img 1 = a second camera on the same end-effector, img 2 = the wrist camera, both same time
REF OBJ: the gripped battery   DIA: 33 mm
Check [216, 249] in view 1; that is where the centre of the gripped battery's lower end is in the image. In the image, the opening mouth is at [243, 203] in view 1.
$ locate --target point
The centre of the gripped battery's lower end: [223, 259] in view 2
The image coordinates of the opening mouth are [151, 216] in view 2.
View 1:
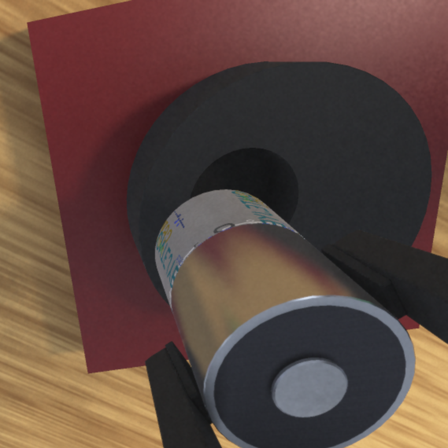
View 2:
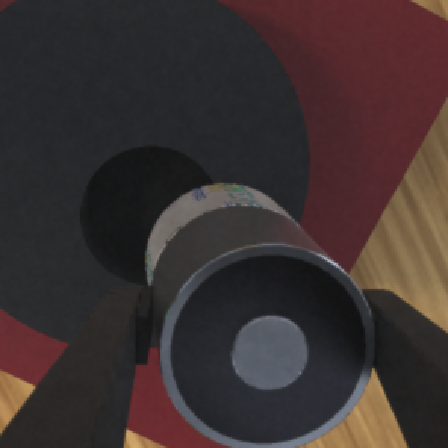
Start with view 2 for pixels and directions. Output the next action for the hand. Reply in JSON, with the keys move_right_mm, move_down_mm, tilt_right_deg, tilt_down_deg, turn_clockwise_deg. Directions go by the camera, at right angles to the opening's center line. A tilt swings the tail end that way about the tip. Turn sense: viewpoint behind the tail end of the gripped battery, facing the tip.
{"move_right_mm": -15.5, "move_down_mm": -4.5, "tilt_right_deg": -3, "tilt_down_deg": 0, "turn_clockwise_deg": 0}
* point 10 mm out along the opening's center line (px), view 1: [254, 211]
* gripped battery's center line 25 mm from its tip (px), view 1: [242, 289]
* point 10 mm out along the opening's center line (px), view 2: [150, 224]
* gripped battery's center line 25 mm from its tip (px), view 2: [238, 290]
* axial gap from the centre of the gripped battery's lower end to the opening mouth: 26.4 mm
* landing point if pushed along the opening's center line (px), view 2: [215, 234]
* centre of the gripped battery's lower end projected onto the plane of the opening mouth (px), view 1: [192, 221]
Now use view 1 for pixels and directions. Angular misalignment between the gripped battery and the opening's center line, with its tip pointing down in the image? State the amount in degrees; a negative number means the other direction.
-1.7
